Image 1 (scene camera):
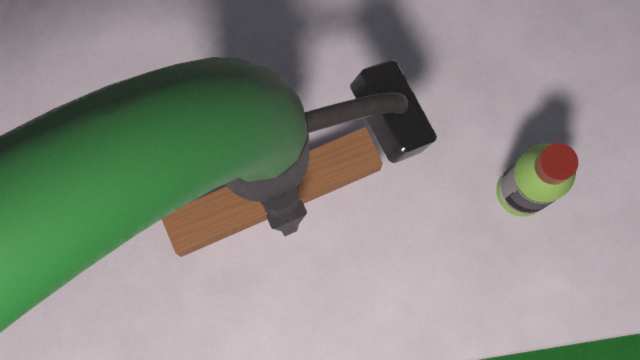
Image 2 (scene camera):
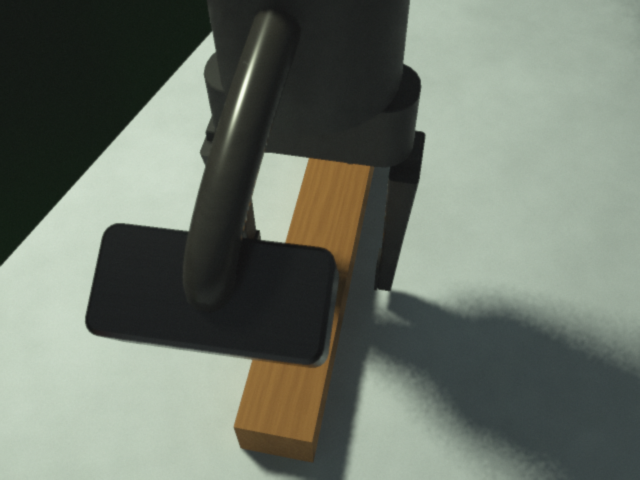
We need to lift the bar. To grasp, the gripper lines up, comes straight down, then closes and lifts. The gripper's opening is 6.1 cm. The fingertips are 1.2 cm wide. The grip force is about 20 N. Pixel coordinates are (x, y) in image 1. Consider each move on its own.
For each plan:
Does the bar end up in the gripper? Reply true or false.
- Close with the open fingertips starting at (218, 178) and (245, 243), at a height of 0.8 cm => true
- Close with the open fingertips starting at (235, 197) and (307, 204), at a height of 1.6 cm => false
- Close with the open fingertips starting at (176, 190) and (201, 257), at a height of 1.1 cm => true
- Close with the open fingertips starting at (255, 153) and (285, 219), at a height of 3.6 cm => false
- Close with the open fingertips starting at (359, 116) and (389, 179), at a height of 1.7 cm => true
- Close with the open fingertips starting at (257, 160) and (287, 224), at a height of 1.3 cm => true
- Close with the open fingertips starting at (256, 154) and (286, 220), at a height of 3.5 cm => false
